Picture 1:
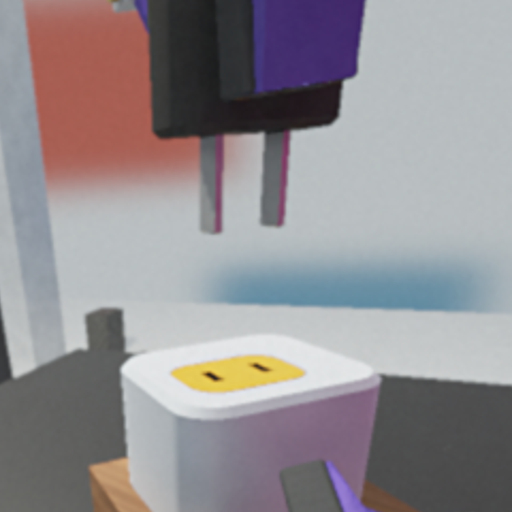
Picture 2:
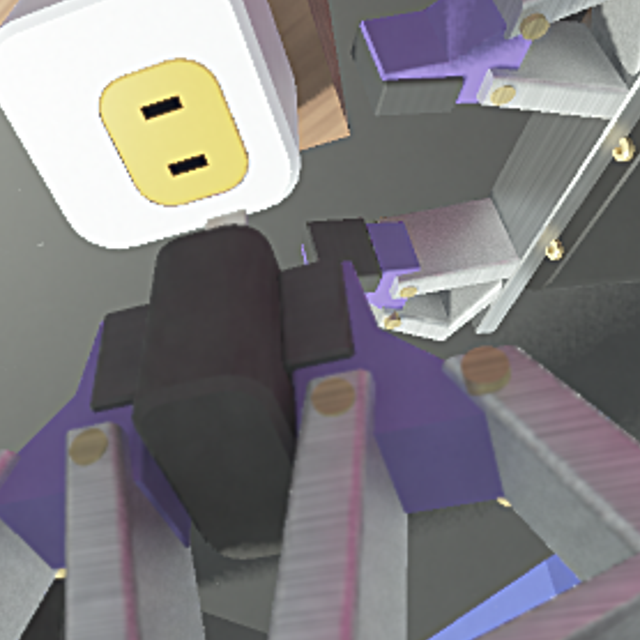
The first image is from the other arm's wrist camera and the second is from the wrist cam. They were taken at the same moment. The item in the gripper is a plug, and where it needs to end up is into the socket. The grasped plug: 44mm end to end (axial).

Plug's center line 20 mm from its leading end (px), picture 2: (239, 335)
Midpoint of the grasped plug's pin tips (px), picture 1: (241, 230)
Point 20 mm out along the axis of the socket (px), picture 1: (239, 282)
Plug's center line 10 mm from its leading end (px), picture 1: (243, 167)
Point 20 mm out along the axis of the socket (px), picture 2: (163, 195)
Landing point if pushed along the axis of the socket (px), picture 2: (245, 149)
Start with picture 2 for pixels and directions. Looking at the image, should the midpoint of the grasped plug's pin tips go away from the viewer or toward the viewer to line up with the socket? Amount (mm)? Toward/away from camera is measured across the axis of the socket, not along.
0.6 mm toward
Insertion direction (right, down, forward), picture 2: [0.07, -0.60, 0.80]
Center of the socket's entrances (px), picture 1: (236, 371)
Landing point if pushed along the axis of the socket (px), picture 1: (236, 391)
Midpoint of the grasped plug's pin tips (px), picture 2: (240, 248)
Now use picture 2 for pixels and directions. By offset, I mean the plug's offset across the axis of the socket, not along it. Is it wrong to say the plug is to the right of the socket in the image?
No
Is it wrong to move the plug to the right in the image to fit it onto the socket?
Yes
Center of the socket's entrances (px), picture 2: (175, 137)
